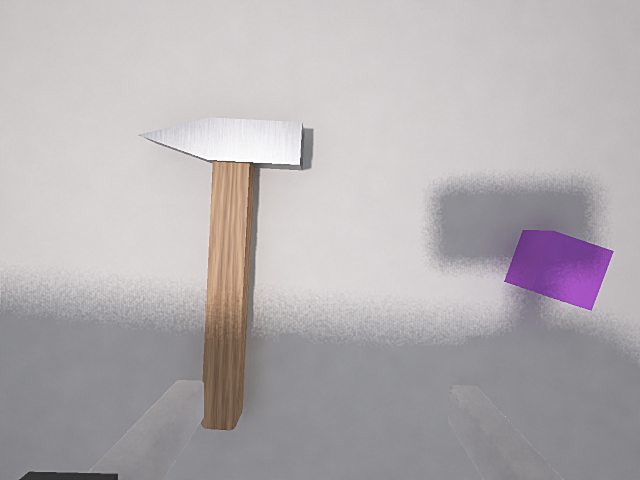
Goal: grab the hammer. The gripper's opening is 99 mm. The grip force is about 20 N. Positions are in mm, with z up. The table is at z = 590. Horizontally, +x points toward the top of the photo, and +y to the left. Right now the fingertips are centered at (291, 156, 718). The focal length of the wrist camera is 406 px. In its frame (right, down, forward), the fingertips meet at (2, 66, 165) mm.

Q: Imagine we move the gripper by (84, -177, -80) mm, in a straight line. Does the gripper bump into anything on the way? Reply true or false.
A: false

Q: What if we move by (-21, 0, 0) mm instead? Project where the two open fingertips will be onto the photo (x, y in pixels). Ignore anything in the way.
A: (205, 451) and (447, 456)

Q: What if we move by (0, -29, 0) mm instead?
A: (275, 400) and (520, 405)

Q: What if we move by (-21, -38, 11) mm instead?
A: (295, 468) and (558, 474)

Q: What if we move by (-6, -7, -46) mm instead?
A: (244, 373) and (434, 376)

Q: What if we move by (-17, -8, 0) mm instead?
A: (223, 441) and (466, 446)

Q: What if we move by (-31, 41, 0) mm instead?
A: (107, 471) and (346, 477)

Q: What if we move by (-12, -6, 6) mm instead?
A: (214, 436) and (467, 442)

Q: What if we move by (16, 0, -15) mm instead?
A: (214, 350) and (438, 354)
